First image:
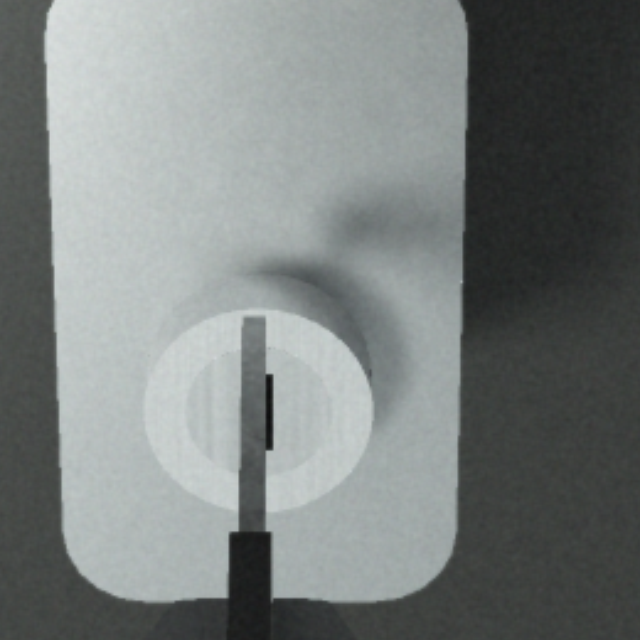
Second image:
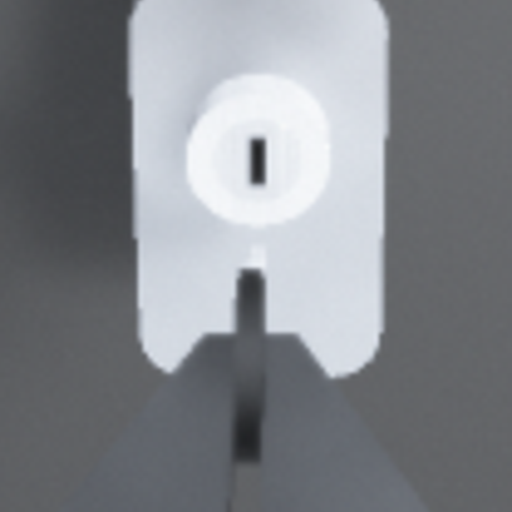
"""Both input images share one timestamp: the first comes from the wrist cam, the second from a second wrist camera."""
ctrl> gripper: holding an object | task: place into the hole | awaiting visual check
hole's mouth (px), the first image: [258, 412]
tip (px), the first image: [254, 326]
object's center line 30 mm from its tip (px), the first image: [251, 596]
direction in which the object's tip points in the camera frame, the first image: [-0.01, -0.53, 0.85]
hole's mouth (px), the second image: [257, 161]
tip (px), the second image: [258, 258]
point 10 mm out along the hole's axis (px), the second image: [256, 195]
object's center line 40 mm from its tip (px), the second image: [249, 368]
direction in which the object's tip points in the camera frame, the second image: [0.01, -0.08, 1.00]
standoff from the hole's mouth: 6 mm
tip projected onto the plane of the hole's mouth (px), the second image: [259, 235]
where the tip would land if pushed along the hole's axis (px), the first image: [255, 292]

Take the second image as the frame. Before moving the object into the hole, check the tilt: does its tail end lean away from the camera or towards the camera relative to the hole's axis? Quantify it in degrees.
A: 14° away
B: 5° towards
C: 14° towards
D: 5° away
C

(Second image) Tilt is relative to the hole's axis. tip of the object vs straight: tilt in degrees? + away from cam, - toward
+14°

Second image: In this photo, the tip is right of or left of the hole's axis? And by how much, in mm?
right, 1 mm

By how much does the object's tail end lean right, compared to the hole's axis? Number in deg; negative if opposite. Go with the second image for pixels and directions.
-1

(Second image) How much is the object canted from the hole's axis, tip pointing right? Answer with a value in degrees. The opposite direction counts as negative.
1

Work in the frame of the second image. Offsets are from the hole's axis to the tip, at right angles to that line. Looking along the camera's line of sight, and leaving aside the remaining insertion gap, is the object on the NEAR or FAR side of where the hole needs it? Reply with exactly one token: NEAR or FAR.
FAR

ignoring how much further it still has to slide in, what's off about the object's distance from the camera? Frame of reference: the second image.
it's too far

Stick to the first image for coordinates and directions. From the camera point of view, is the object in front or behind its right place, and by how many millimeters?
In front, 12 mm

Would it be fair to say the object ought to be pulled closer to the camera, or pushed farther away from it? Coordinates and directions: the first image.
pushed

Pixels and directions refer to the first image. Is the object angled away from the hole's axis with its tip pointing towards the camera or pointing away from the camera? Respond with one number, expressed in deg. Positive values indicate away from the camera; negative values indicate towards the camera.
-14

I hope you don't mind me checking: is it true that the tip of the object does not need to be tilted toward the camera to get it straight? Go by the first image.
Yes

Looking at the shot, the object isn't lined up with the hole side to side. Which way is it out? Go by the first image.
Left
